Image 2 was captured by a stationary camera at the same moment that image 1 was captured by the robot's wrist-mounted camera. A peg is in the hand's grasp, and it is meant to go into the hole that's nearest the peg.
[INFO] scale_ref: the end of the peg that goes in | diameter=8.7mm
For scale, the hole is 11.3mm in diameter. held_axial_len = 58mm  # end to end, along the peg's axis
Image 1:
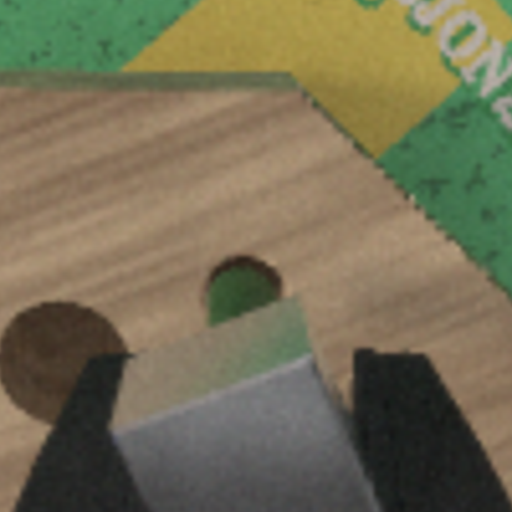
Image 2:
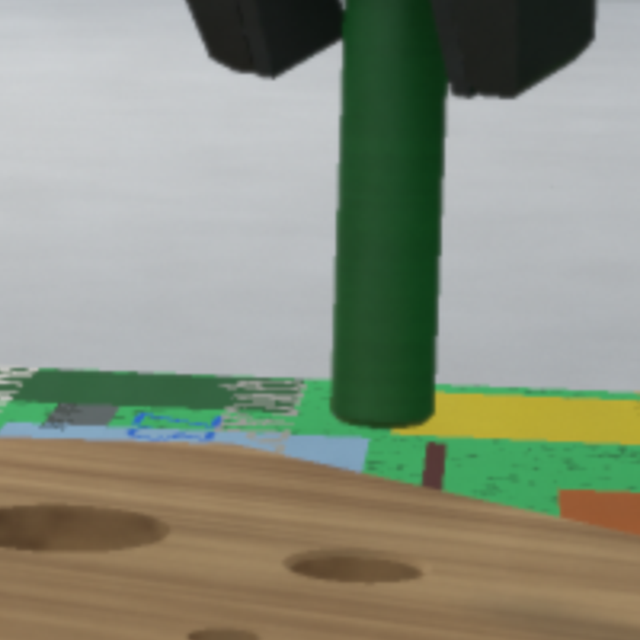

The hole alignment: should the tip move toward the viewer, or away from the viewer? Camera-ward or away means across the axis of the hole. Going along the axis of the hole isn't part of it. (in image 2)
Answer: Toward
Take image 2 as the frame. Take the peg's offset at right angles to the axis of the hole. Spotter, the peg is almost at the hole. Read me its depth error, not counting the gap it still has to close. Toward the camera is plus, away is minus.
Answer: -3 mm
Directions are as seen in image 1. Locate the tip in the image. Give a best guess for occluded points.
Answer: (241, 298)
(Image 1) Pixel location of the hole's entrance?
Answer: (244, 296)
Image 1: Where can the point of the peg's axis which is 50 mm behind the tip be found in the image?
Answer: (249, 449)
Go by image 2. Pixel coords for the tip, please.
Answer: (381, 420)
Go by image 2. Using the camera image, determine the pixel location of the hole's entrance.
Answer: (356, 565)
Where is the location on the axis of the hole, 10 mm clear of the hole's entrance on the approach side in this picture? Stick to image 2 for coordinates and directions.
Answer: (361, 449)
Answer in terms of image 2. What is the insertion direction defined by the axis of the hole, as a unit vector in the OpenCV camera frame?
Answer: [-0.01, 0.98, 0.19]
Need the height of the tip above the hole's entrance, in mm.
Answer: 12 mm
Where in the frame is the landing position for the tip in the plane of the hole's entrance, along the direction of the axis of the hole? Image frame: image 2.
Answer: (376, 559)
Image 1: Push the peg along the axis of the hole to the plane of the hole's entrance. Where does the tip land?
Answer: (240, 275)
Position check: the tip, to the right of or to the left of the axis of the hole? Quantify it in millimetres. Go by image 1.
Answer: 0 mm
